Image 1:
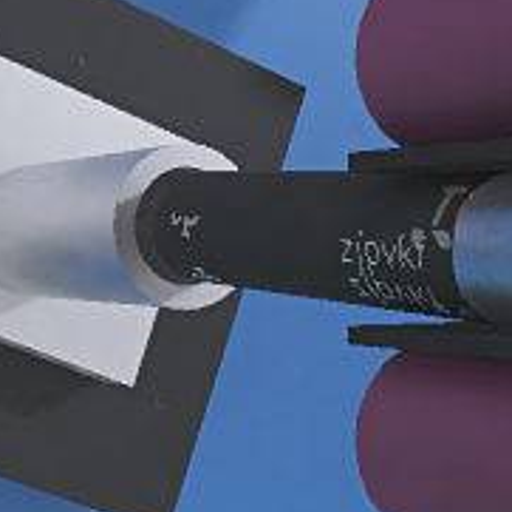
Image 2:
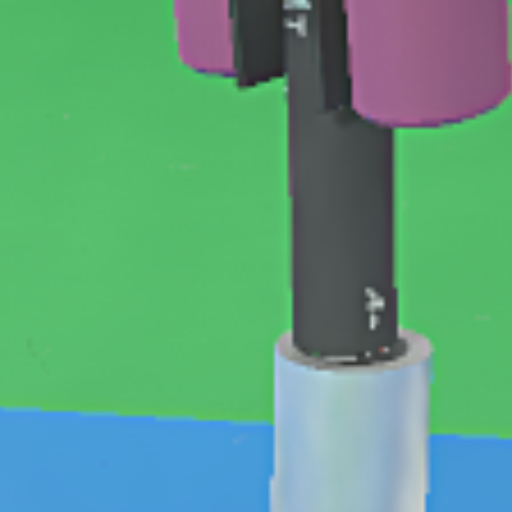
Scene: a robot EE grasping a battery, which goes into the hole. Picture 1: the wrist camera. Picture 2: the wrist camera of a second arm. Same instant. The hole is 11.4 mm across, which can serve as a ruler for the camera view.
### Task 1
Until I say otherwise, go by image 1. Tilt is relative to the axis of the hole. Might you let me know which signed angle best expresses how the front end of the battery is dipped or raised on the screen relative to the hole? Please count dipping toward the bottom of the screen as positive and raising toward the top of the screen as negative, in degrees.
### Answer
-4°
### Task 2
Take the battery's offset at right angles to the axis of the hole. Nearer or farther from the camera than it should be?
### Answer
farther
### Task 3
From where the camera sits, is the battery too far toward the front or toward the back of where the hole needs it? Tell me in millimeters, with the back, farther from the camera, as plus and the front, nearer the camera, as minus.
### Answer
+1 mm
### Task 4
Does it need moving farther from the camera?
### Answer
No.
